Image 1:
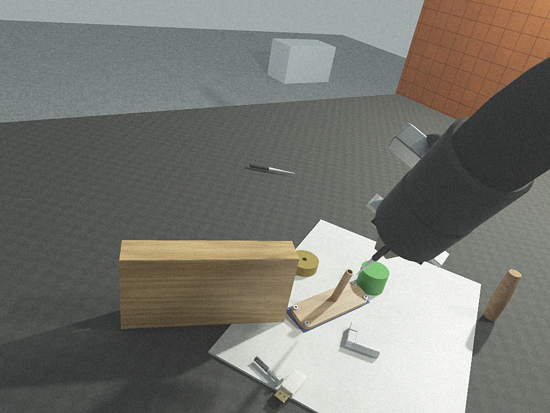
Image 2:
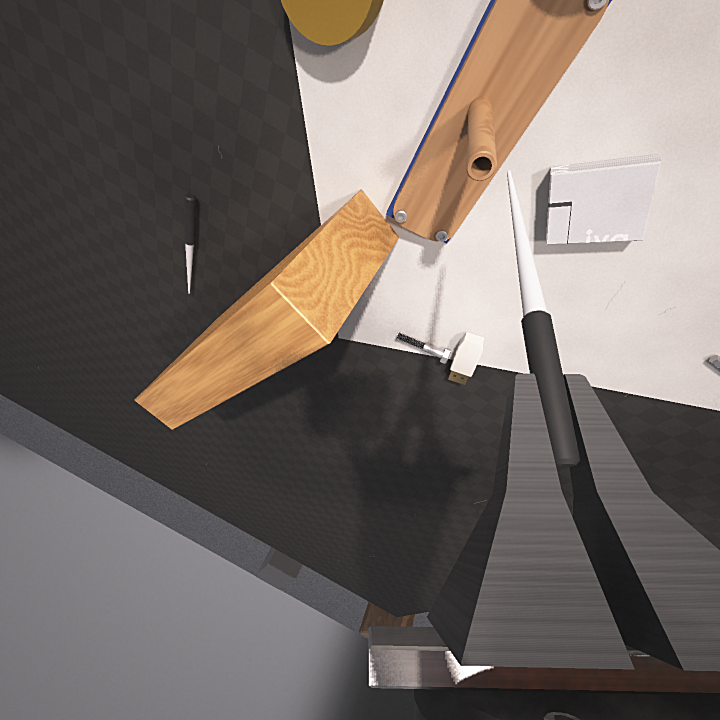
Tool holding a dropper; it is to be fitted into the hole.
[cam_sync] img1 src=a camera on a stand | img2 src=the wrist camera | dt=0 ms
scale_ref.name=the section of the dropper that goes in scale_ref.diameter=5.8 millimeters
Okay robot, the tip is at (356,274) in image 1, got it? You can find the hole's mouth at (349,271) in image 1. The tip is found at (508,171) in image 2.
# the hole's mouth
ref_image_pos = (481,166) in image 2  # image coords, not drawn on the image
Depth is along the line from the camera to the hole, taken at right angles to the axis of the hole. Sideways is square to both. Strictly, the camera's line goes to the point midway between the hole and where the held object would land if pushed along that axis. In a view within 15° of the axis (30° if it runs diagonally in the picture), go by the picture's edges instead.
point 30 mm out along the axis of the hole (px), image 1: (359,255)
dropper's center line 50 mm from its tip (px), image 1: (374,259)
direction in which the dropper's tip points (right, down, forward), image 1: [-0.22, 0.47, 0.86]
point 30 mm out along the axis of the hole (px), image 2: (482,214)
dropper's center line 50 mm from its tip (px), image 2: (534,311)
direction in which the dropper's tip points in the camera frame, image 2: [0.01, -0.92, 0.39]
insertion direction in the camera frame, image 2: [0.19, -0.75, 0.64]
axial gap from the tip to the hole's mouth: 0.0023 m
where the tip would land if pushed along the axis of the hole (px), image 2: (508,168)
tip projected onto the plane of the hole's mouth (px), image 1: (355,275)
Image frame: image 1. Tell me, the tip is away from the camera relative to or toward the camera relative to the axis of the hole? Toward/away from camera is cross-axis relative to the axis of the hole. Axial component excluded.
toward
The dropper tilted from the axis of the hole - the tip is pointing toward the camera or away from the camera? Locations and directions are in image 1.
away
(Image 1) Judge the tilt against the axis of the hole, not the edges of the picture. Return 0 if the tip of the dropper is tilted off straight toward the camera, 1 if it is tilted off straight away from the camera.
1
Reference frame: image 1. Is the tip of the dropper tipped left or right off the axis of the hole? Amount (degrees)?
left, 7.9°
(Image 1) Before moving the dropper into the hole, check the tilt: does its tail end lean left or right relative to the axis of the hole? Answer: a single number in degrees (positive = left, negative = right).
-7.9
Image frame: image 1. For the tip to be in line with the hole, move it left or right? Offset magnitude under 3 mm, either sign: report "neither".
left
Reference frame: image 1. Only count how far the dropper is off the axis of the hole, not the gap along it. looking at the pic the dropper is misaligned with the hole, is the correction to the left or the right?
to the left
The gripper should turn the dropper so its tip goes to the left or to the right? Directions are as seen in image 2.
So the tip goes to the right.
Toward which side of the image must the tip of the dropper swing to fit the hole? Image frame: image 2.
Right
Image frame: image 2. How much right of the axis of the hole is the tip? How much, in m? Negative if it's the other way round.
0.0079
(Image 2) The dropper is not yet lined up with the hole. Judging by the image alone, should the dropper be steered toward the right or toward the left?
Toward the left
